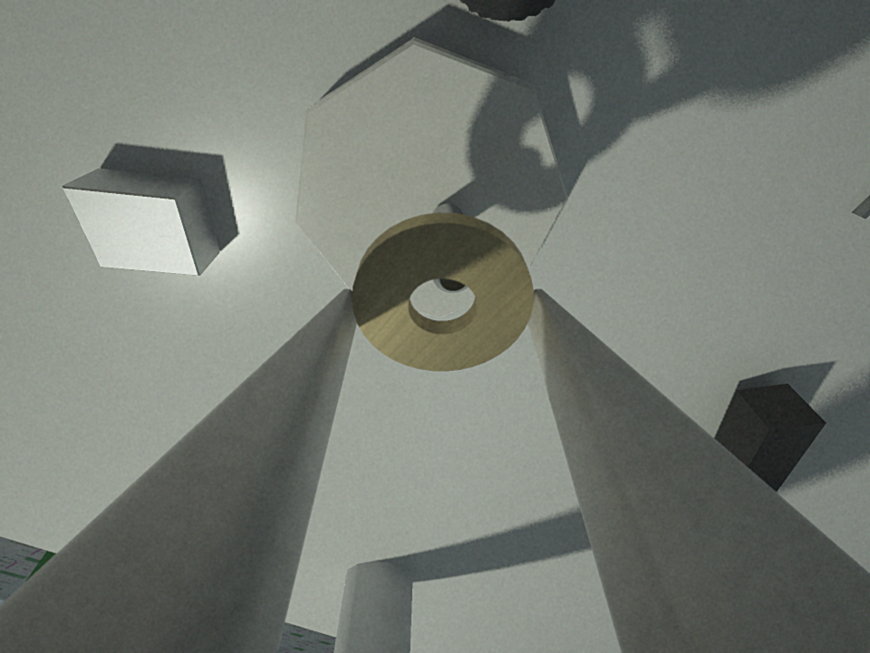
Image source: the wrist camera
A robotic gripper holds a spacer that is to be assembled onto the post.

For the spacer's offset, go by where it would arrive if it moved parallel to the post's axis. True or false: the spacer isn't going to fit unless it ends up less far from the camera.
False
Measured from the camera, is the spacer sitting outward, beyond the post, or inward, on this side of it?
Inward
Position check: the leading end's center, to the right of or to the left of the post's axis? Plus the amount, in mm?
3 mm left
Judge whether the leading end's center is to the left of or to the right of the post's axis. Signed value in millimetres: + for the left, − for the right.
3
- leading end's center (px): x=442, y=294
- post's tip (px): x=453, y=279
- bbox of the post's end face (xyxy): [439, 267, 467, 291]
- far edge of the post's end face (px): x=454, y=291
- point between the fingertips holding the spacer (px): x=442, y=305
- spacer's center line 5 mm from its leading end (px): x=442, y=306
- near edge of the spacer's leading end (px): x=434, y=212
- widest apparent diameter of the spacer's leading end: 174 px
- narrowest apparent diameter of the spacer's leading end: 145 px
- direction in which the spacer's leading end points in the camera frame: [0.00, -0.63, 0.78]
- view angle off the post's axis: 32°
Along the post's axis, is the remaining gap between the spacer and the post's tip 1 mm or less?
no
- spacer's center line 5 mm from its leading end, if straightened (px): x=443, y=306
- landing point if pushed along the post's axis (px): x=441, y=276
